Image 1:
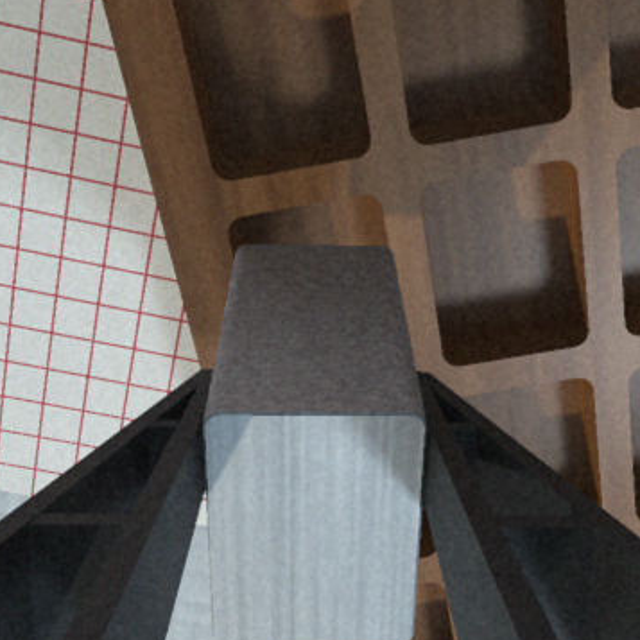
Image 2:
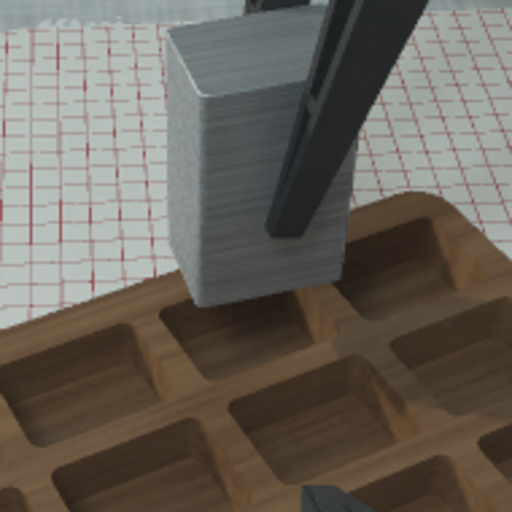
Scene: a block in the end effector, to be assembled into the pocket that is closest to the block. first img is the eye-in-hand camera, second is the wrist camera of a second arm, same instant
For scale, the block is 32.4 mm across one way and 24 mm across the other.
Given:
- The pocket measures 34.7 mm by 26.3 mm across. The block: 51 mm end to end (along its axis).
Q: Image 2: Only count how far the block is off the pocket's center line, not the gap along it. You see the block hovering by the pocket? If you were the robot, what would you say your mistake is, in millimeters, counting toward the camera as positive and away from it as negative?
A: -1.3 mm
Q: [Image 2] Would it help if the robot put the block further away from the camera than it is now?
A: No
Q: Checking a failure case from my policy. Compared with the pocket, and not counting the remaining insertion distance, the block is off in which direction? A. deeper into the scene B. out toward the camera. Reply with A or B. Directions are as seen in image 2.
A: A
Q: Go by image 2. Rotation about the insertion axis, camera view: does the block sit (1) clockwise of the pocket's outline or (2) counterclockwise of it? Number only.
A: 1
